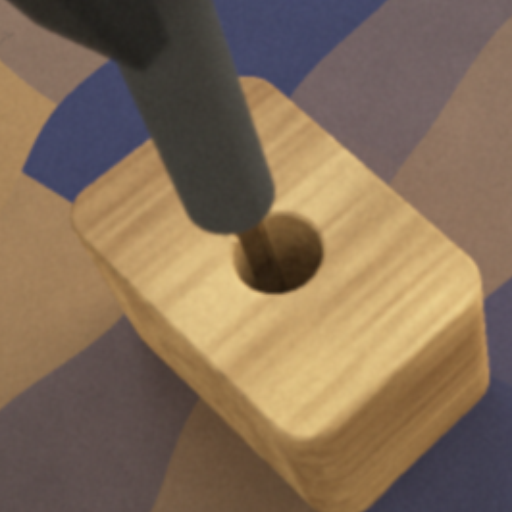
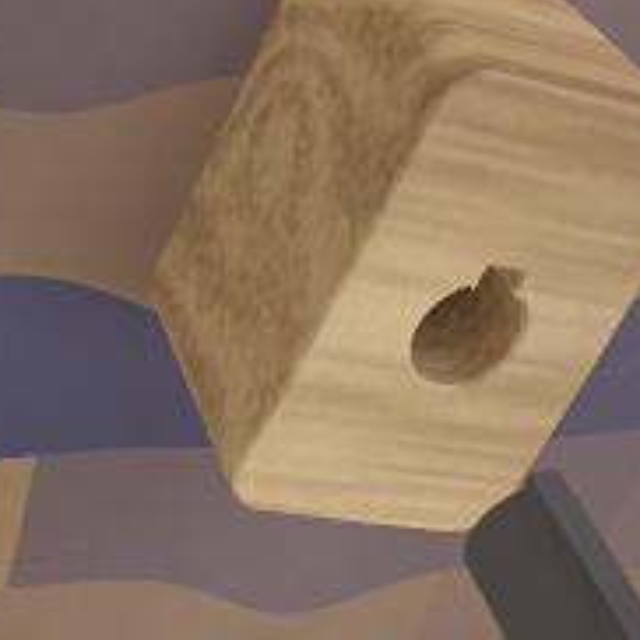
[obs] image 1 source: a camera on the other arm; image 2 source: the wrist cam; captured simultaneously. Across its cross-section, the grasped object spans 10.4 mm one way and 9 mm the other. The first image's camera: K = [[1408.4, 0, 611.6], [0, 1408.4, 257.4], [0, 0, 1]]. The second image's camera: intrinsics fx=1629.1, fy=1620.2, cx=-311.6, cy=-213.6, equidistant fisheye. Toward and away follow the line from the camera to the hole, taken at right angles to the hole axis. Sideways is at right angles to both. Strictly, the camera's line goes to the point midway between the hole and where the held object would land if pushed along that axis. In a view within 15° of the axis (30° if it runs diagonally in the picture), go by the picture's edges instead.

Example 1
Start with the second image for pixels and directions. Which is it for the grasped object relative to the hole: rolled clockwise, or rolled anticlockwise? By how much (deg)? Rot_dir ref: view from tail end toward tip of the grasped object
17 degrees anticlockwise

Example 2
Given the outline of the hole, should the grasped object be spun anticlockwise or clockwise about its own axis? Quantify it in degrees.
17 degrees clockwise

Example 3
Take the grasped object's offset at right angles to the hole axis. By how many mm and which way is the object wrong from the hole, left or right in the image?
4 mm left

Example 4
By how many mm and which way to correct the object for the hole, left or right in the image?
4 mm right

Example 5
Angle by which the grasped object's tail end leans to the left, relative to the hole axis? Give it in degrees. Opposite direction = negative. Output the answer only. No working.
0

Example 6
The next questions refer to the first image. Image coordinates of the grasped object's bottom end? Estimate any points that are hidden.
[230, 197]

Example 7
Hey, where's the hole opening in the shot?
[277, 252]

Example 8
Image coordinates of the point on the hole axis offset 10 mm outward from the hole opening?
[261, 210]

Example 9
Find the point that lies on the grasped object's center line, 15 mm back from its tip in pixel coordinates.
[197, 115]

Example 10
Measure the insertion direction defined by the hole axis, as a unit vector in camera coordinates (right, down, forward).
[-0.04, 0.46, 0.89]

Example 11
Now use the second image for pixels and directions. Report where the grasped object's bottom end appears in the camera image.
[518, 529]

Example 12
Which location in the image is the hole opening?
[468, 337]

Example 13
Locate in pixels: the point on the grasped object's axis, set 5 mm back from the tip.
[545, 575]

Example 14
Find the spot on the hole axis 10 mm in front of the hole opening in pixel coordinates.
[518, 412]

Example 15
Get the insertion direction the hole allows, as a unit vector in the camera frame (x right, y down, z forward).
[0.00, -0.30, 0.95]

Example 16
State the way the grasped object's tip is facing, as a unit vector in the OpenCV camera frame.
[0.00, -0.30, 0.95]

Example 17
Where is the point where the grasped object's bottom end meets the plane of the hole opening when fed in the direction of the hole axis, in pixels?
[415, 358]

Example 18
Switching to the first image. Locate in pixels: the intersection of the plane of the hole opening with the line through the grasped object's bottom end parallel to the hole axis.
[267, 290]

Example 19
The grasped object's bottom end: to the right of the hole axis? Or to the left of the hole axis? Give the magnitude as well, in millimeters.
3 mm left
